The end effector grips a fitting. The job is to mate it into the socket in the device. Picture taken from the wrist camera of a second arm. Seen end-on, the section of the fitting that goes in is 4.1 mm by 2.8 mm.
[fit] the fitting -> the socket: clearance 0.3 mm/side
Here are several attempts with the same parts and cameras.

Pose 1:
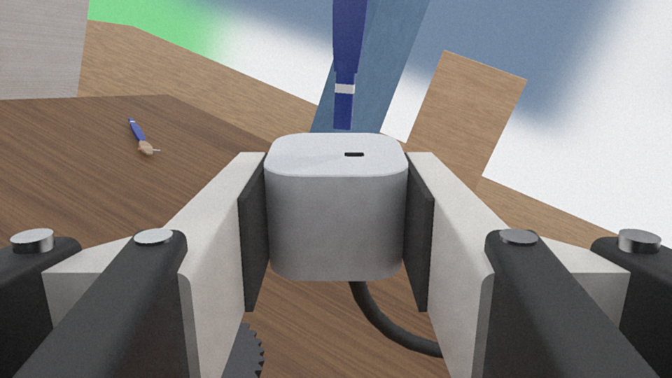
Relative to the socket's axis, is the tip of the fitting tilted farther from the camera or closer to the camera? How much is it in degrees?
4° closer

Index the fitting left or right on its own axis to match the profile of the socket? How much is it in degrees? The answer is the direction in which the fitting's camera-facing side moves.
8° right

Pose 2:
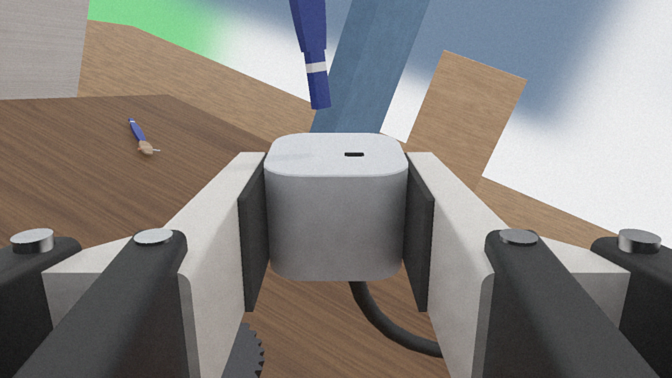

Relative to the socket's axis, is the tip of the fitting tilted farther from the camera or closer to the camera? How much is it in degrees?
5° closer

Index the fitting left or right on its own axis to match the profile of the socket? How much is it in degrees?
35° left

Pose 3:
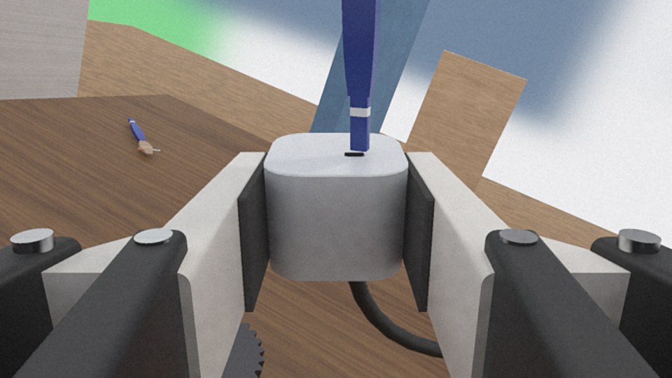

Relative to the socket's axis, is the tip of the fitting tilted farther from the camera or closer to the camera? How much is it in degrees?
0°

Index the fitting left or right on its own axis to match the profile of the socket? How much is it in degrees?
22° right
